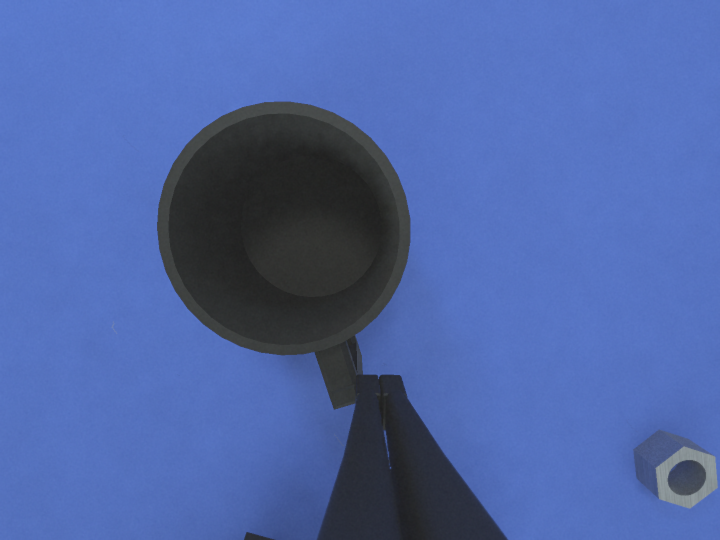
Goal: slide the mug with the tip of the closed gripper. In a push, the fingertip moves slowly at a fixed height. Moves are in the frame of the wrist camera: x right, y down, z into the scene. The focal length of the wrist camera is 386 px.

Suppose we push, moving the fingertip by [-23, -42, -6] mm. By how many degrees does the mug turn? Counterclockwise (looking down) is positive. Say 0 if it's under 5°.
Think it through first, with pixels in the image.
The push goes from [378, 390] to [311, 273].
In the image, it goes mostly up.
The center of mass is at [308, 242]. Projected to the push's height, it's at [294, 249].
The push's line passes through the center of mass.
Pushing up, through the center of mass, slides it with almost no turn.
Answer: 0
